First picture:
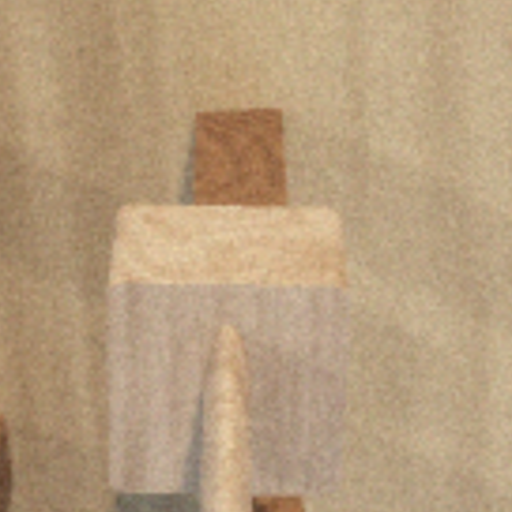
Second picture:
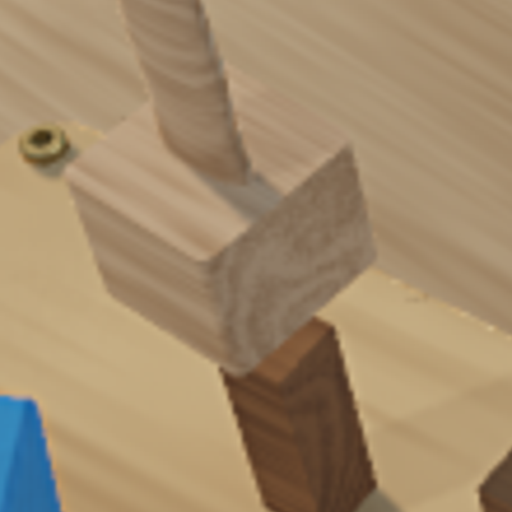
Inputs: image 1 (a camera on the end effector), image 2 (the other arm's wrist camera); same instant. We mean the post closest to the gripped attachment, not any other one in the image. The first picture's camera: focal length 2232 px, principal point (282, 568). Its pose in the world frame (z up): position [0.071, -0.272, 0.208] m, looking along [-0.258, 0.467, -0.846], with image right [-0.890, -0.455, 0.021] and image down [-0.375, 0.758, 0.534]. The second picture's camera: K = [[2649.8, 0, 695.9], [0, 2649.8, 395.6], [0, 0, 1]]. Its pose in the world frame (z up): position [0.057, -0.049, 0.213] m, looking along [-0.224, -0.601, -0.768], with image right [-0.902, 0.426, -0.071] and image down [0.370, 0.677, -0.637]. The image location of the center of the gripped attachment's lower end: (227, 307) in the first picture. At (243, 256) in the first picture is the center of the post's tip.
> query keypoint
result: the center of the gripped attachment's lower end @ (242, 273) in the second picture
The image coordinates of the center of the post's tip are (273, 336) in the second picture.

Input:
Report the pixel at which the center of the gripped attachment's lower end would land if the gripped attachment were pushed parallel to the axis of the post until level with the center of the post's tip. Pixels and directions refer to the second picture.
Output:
(264, 345)
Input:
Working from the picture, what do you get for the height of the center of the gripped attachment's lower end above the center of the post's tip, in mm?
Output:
9 mm
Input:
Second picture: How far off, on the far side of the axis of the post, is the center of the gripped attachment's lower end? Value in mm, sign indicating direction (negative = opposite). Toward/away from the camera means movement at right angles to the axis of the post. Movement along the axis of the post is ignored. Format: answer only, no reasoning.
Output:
-1
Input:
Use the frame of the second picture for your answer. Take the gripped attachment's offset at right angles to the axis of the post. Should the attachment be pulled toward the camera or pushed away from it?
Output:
pushed
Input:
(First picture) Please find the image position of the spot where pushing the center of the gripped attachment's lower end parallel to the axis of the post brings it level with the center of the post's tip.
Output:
(227, 257)
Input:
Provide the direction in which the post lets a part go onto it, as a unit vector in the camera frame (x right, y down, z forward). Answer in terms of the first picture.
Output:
[-0.02, -0.53, 0.85]
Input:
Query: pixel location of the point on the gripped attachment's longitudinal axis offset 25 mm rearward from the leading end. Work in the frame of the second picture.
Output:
(175, 54)
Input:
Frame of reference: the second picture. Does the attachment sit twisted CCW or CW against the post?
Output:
It sits twisted 4.6° CW.
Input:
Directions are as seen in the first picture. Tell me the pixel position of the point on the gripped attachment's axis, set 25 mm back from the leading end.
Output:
(226, 467)
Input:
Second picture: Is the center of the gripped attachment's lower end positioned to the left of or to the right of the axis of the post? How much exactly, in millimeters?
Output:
Left, 1 mm
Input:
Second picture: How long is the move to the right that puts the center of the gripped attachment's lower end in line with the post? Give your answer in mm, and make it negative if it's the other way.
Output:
1
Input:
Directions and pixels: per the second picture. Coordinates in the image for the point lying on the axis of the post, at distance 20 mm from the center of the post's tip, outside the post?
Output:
(225, 174)
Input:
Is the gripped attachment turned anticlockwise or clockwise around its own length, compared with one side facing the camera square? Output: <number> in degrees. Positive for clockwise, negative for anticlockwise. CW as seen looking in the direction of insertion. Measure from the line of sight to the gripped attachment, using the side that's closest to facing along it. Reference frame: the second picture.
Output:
-32.3
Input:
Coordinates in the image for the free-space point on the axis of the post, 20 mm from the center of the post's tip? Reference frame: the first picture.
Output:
(244, 370)
